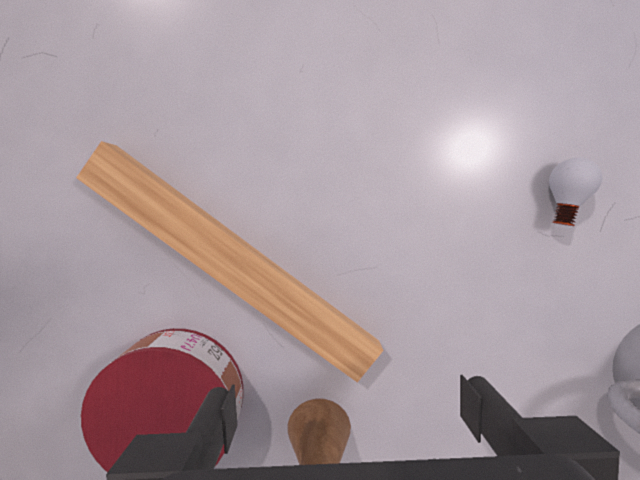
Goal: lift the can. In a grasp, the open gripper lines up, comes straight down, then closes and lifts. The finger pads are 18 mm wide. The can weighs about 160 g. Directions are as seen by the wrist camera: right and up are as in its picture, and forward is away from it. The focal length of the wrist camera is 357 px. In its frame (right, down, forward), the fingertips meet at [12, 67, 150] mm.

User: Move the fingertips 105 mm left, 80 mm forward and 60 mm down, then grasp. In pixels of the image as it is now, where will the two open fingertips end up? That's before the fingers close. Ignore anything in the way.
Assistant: [102, 440] and [248, 434]

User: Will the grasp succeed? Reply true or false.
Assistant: true

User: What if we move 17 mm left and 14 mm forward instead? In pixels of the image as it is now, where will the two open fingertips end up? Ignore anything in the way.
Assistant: [207, 390] and [411, 382]

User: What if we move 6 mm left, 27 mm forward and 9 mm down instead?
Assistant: [237, 396] and [426, 388]

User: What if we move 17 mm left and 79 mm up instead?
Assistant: [195, 217] and [418, 208]

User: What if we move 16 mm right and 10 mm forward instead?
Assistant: [278, 394] and [487, 385]

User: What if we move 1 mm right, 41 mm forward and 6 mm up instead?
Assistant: [256, 358] and [431, 350]

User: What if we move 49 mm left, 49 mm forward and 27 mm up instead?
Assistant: [169, 315] and [337, 308]

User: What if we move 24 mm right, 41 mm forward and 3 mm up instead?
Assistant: [299, 364] and [474, 357]
